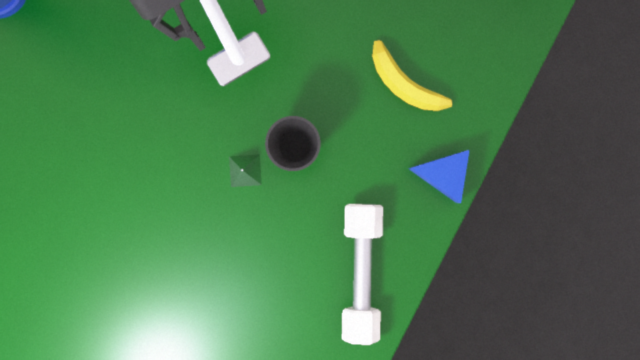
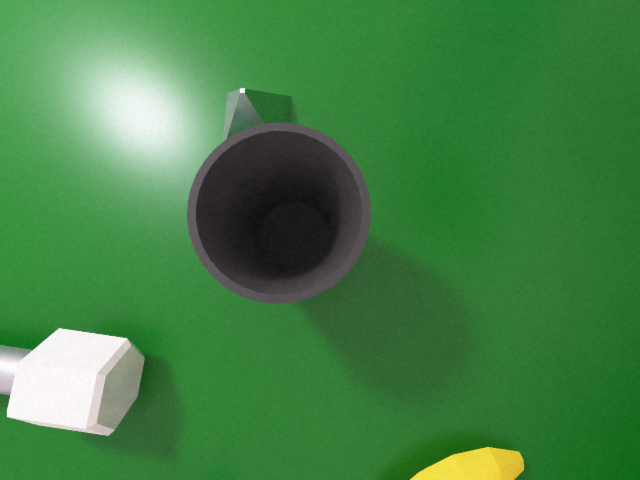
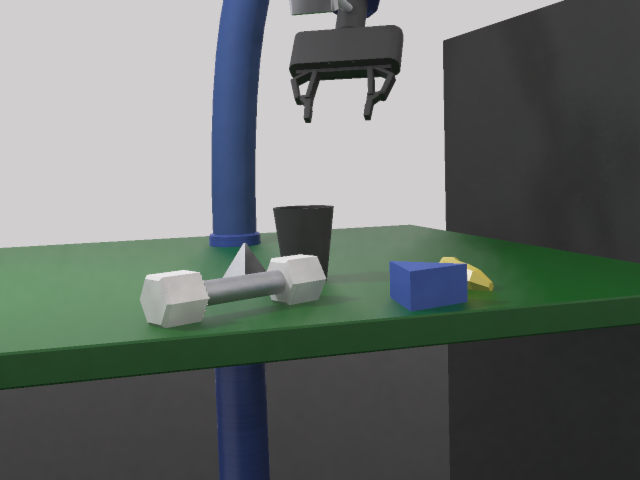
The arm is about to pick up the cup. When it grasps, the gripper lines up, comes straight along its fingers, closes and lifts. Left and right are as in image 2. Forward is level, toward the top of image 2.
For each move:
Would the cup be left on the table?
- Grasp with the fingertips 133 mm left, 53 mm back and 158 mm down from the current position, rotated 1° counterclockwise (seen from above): No
